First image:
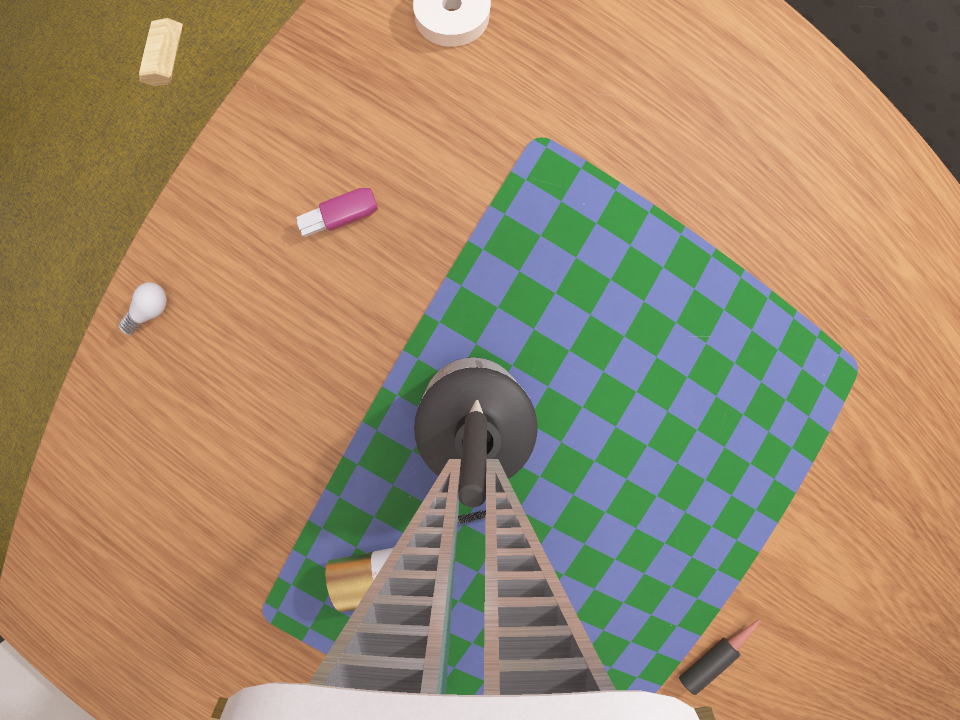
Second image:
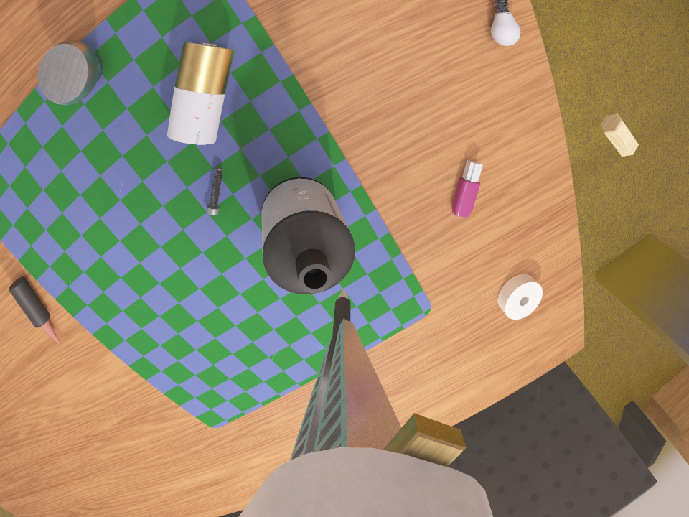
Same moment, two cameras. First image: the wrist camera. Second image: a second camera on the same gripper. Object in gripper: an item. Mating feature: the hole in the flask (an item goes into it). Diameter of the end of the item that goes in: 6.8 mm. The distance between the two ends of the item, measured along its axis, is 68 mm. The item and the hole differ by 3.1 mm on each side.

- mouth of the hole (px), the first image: (477, 442)
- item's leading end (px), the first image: (476, 401)
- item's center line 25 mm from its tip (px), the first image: (475, 430)
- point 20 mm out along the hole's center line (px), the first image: (479, 454)
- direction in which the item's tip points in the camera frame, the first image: [0.00, -0.33, 0.94]
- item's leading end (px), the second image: (343, 290)
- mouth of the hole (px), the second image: (315, 279)
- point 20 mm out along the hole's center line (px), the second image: (320, 300)
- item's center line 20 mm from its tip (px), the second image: (342, 306)
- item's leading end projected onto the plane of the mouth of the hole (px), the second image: (342, 288)
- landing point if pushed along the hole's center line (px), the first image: (476, 400)
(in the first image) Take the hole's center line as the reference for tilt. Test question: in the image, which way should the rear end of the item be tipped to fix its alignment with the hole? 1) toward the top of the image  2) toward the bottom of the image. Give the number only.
1
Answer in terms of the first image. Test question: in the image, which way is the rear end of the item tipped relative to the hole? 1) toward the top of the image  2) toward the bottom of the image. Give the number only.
2
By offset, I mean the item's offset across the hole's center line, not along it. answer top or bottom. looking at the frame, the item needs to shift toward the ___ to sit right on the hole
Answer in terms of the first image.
bottom
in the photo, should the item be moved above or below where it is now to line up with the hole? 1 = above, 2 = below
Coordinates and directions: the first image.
2
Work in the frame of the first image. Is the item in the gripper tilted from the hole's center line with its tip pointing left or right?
right
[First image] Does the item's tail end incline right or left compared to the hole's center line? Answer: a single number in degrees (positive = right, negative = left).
-3
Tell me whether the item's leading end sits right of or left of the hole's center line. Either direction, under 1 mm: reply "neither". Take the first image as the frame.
neither
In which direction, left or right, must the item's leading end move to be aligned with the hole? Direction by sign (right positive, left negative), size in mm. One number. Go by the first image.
0.4
